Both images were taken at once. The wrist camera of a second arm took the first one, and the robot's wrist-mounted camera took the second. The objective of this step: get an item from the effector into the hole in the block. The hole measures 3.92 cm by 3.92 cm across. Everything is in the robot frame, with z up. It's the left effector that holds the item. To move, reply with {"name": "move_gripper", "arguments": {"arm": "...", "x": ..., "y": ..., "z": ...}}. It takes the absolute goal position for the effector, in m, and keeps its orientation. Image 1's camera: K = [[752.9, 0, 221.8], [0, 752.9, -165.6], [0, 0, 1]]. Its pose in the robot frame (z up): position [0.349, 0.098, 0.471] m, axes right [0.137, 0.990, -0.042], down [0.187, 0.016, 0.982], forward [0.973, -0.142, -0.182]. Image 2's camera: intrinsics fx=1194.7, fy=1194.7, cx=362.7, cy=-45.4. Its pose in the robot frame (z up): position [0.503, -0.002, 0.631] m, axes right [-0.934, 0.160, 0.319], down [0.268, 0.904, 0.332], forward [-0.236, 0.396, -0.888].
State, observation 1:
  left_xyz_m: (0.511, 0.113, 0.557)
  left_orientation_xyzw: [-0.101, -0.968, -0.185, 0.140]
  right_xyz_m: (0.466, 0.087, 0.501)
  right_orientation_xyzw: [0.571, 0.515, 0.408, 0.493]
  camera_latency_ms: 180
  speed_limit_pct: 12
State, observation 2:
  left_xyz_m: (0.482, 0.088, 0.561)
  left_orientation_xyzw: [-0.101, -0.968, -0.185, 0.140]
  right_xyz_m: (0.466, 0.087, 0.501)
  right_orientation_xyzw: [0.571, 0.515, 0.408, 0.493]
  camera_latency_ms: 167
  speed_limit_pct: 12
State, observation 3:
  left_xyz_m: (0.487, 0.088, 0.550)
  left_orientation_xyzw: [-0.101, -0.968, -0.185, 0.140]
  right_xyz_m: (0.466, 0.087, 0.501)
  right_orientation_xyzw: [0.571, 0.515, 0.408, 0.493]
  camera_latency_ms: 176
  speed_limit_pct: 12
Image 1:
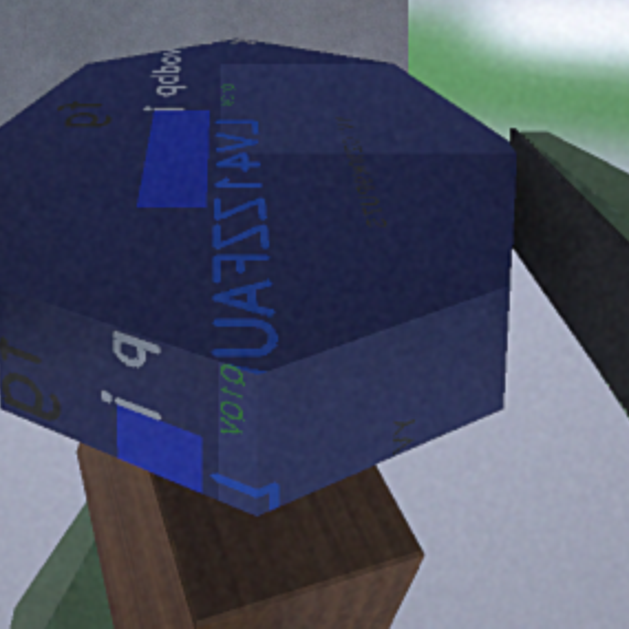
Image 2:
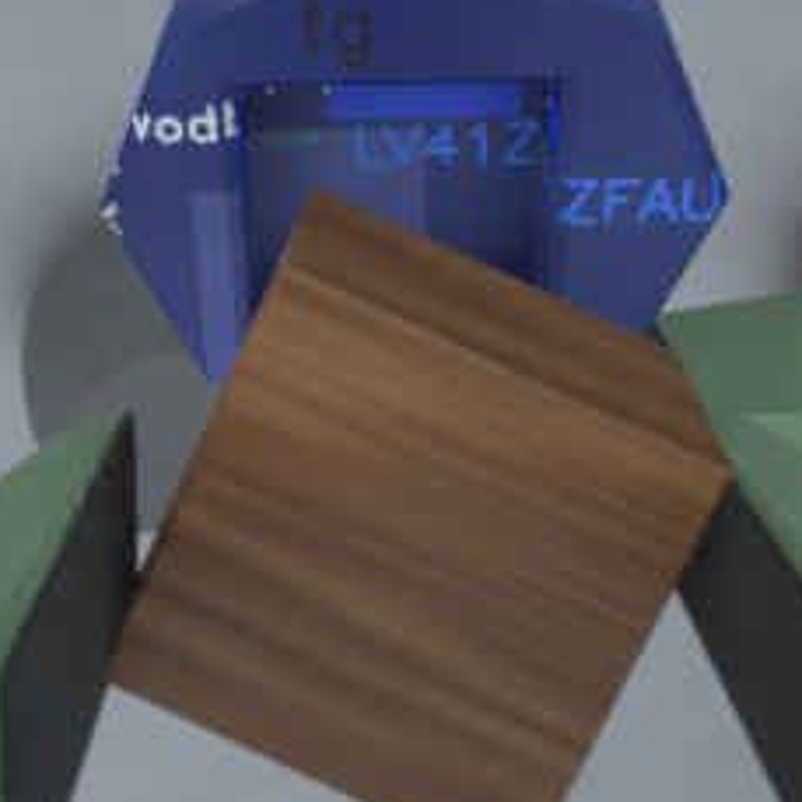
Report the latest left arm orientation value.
[-0.101, -0.968, -0.185, 0.140]

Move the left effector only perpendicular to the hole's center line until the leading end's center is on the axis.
{"name": "move_gripper", "arguments": {"arm": "left", "x": 0.487, "y": 0.088, "z": 0.550}}

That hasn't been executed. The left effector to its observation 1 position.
{"name": "move_gripper", "arguments": {"arm": "left", "x": 0.511, "y": 0.113, "z": 0.557}}
